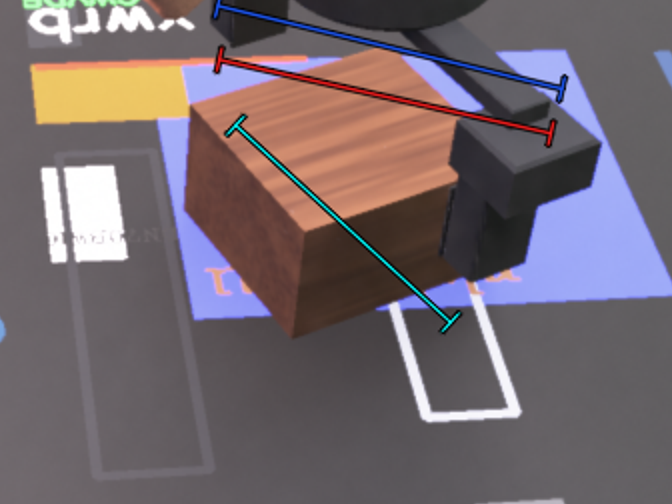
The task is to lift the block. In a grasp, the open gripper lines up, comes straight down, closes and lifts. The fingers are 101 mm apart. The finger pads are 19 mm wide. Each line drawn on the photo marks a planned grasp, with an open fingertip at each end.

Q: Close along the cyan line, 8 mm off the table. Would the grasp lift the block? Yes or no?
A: Yes
